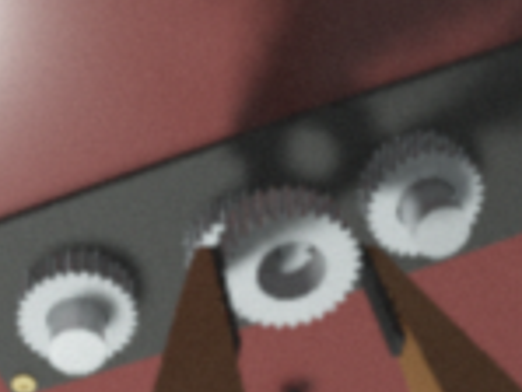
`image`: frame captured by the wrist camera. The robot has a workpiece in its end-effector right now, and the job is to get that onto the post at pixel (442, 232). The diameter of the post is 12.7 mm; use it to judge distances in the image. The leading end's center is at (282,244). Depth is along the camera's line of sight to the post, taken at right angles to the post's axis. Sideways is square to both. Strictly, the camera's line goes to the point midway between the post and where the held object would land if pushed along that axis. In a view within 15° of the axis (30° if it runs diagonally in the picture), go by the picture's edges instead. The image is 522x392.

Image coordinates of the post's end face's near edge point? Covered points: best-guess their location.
(434,211)
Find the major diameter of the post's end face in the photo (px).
59
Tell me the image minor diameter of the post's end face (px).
45
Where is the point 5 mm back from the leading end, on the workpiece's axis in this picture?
(287,259)
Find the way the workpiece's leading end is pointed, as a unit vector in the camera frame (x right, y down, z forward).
[-0.01, -0.59, 0.80]
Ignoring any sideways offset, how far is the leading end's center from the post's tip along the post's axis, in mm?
3 mm
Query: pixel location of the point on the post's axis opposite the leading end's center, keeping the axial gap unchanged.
(447,240)
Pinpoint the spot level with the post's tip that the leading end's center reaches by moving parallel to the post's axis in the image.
(279,236)
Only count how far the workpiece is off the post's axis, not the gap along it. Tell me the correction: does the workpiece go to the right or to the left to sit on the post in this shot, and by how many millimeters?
To the right, 31 millimeters
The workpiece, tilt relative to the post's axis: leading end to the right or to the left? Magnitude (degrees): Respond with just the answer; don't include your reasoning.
0°
